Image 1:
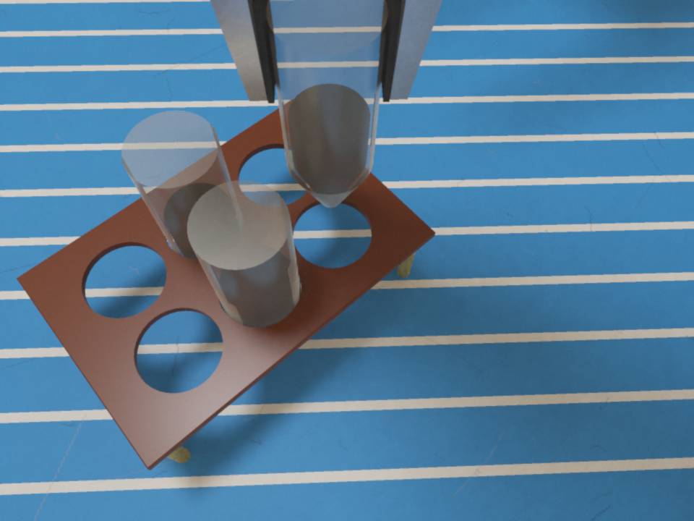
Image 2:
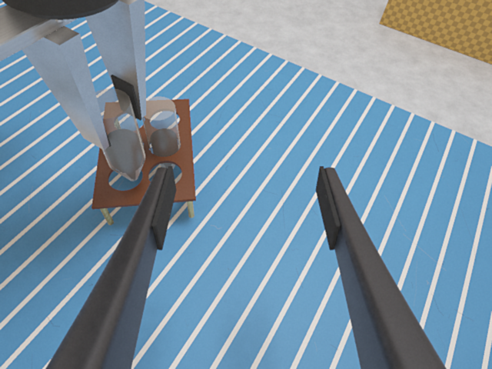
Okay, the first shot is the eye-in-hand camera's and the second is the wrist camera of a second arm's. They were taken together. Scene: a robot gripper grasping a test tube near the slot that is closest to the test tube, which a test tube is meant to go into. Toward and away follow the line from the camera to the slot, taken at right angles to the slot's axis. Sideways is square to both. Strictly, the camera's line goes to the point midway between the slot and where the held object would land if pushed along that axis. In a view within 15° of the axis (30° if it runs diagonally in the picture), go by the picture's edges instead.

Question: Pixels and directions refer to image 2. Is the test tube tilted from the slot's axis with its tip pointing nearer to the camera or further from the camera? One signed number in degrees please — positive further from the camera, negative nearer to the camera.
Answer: 0
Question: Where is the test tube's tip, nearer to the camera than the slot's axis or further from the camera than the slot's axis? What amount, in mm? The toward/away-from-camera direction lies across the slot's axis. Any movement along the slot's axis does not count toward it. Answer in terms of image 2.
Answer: 8.2 mm nearer
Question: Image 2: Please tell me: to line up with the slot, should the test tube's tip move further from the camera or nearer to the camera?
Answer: Further
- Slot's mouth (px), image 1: (332, 232)
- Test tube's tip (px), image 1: (330, 199)
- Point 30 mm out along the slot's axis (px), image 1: (331, 184)
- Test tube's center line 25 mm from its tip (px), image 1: (329, 156)
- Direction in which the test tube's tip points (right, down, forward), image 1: [-0.02, 0.43, 0.90]
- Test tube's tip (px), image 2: (133, 177)
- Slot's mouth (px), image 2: (125, 176)
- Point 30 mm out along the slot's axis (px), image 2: (116, 153)
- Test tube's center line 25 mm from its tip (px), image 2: (126, 158)
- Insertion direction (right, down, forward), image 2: [-0.07, 0.57, 0.82]
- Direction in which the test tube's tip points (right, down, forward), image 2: [-0.07, 0.57, 0.82]
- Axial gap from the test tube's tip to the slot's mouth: 5.6 mm
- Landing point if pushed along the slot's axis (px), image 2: (134, 181)
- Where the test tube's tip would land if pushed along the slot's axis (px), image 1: (330, 207)
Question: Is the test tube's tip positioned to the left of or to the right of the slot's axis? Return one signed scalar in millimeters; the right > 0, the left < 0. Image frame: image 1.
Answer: -0.4
